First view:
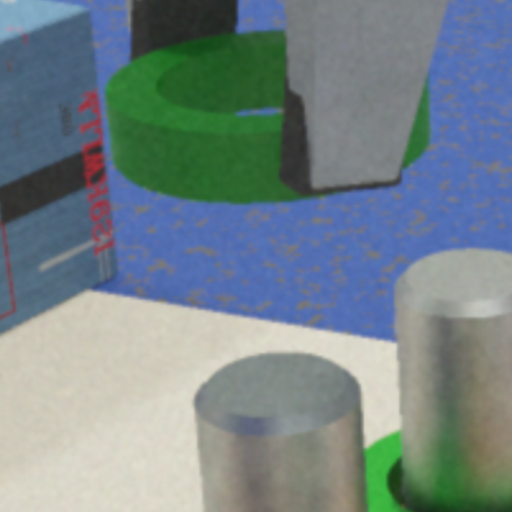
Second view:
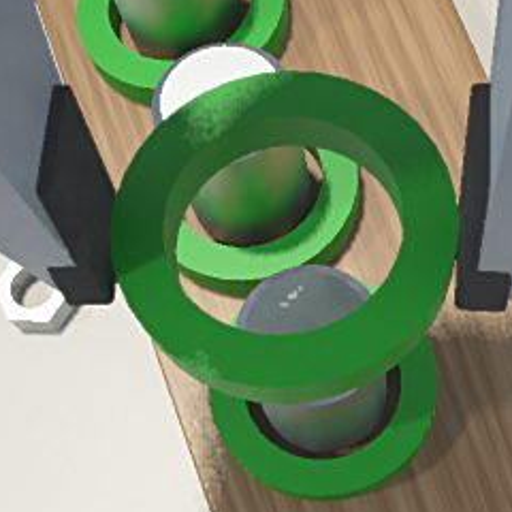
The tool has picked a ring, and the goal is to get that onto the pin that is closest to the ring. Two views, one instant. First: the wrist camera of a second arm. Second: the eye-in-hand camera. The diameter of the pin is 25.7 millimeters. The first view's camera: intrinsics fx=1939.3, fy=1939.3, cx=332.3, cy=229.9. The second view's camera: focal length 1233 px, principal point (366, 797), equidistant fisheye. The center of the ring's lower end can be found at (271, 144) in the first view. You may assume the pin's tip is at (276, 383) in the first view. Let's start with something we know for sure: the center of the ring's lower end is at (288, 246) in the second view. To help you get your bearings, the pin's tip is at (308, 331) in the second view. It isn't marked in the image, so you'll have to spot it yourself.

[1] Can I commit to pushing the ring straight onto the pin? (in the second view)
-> Yes. It's lined up and straight, so guide it straight on.
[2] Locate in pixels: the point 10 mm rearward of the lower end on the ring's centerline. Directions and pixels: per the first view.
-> (266, 79)
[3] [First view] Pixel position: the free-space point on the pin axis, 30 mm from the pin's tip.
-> (262, 200)
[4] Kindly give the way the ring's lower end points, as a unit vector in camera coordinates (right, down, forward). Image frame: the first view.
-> [0.06, 0.92, 0.39]
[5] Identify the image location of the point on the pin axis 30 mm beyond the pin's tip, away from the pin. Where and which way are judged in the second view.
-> (293, 278)
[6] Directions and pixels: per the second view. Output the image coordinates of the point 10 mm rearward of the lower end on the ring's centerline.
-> (282, 222)
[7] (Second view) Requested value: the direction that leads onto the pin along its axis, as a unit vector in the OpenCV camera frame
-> [0.02, -0.11, 0.99]
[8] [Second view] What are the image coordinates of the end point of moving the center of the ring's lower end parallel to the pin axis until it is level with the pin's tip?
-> (308, 319)
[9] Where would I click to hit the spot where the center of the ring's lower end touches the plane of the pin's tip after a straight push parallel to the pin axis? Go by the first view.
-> (288, 379)
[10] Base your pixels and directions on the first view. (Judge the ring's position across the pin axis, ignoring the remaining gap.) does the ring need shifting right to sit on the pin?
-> no
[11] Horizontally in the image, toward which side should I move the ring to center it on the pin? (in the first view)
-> The left.
